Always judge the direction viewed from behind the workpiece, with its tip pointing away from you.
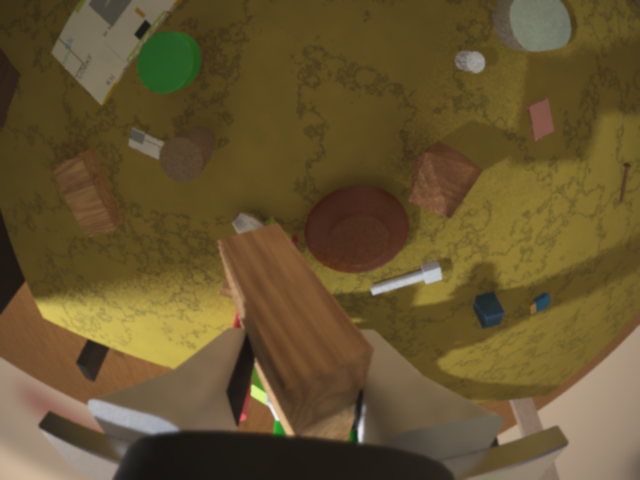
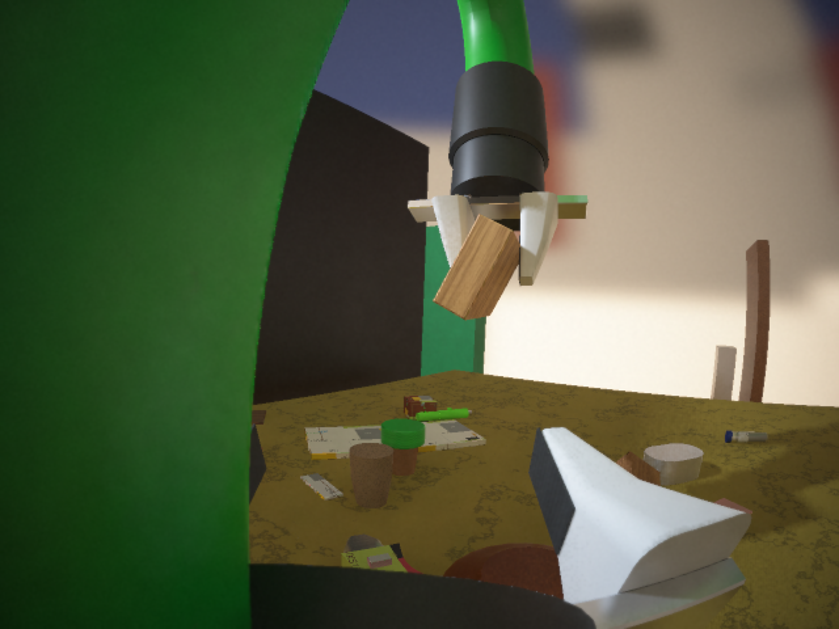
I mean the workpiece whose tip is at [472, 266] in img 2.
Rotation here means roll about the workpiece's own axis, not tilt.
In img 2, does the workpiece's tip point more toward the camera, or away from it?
Toward

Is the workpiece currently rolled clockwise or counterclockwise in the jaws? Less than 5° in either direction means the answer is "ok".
Counterclockwise

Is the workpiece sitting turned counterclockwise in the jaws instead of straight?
Yes

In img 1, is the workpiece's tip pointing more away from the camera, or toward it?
Away
